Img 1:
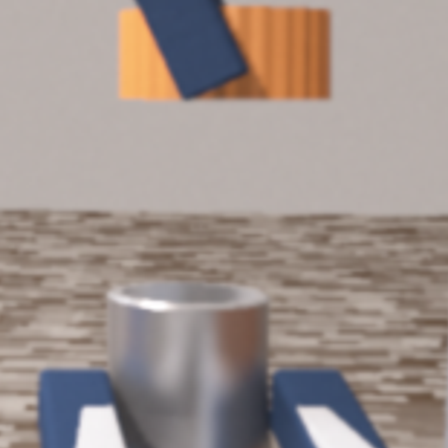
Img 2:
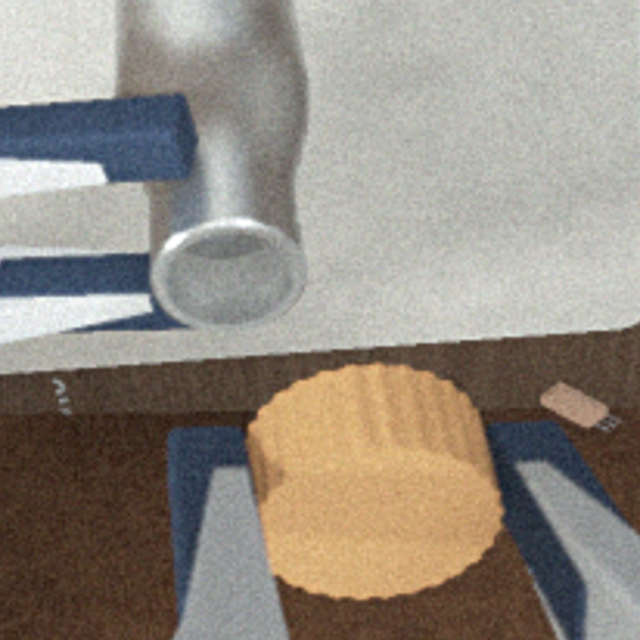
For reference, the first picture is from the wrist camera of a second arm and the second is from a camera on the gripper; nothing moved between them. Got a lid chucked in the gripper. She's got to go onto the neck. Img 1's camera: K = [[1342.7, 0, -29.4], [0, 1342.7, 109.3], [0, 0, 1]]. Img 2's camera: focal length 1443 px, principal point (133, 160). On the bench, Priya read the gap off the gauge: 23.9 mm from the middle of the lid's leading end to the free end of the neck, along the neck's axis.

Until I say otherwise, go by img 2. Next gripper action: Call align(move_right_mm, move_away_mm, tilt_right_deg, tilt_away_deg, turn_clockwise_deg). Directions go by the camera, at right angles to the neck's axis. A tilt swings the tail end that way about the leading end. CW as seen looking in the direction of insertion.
align(-13.1, -5.5, 0, 0, 0)
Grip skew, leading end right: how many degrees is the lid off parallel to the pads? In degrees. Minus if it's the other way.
0
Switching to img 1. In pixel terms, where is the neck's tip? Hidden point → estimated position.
(187, 292)
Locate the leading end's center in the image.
(223, 98)
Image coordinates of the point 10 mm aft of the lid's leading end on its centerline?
(224, 23)
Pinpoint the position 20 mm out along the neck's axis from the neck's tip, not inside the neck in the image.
(188, 131)
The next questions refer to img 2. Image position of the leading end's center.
(362, 444)
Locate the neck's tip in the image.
(229, 280)
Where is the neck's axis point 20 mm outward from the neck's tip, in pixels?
(241, 400)
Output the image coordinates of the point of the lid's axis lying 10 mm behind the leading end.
(374, 515)
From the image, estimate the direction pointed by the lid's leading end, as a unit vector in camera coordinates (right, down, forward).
[-0.02, -0.64, 0.77]
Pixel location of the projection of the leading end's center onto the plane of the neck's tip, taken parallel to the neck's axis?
(336, 297)
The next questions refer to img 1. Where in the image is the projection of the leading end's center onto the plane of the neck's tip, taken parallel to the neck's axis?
(222, 278)
